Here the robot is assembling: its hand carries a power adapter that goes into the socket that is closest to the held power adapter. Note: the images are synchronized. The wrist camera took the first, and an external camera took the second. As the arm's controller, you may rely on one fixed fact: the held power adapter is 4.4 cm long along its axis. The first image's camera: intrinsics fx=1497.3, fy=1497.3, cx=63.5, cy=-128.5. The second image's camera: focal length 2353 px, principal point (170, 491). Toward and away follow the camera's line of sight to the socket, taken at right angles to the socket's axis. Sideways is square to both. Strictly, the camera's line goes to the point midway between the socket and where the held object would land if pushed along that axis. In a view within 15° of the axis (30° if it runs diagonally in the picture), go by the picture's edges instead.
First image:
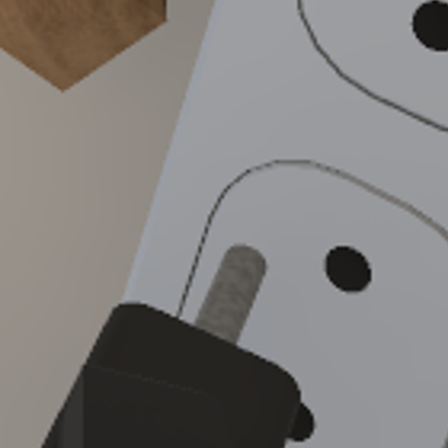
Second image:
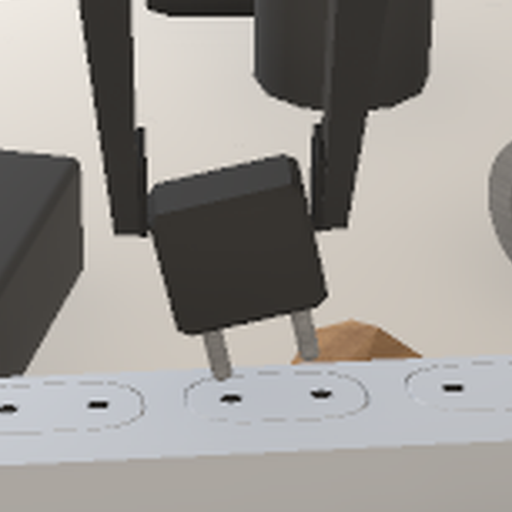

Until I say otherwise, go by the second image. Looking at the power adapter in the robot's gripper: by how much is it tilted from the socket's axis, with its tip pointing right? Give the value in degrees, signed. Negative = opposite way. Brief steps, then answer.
Tip at (267, 366)
30 mm back along its center line: (236, 244)
If it were straight, that would be at (265, 229)
The difference has a component of 28.7 px left
At about 4.84 px/mm, that's 28.7 / 4.84 = 5.9 mm
Its back end leans asin(5.9 / 30) = 11° that way, so its tip points right
Answer: 11
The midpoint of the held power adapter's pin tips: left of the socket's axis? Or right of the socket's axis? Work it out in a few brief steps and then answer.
Tip at (267, 366), socket at (276, 396)
Gap along the axis ≈ 3.5 mm
Pushed straight in, it lands at (267, 382)
Its miss has a component of 9.2 px left
Scale that way ≈ 4.74 px/mm
Offset = 9.2 / 4.74 = 1.9 mm
Answer: left
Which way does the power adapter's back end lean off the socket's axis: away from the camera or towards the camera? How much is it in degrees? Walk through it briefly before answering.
If it were straight, the power adapter would be seen about 72° from end-on
It's seen about 60° from end-on
Its back end leans 72 - 60 = 12° towards the camera, so its tip points away from the camera
Answer: towards, 12 deg
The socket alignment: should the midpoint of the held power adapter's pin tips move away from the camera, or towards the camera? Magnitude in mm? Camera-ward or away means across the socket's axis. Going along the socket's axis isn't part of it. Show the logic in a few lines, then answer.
The second image: tip at (267, 366), socket at (276, 396)
The first image: tip at (223, 321), socket at (319, 345)
Let g be the gap along the axis, d the offset away from the second image's camera, and s the offset to the right in the second image
s ≈ -1.9 mm
In the second image it looks 6.3 mm out along the axis: 0.95 g + 0.32 d = 6.3
In the first image it looks -8.8 mm across the axis (right is positive): -0.99 d - 0.16 s = -8.8
Solving: g = 3.5 mm, d = 9.2 mm
Answer: towards, 9.2 mm
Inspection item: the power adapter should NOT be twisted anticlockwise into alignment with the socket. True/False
False
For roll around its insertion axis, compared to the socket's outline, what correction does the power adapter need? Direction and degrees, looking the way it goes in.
Counterclockwise 3°
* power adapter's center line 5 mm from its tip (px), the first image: (208, 355)
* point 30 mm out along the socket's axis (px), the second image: (275, 257)
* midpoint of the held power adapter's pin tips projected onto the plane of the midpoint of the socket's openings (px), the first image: (237, 307)
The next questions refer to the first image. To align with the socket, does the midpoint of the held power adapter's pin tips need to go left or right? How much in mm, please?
right, 8.6 mm
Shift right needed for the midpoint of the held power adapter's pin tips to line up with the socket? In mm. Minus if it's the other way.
8.6
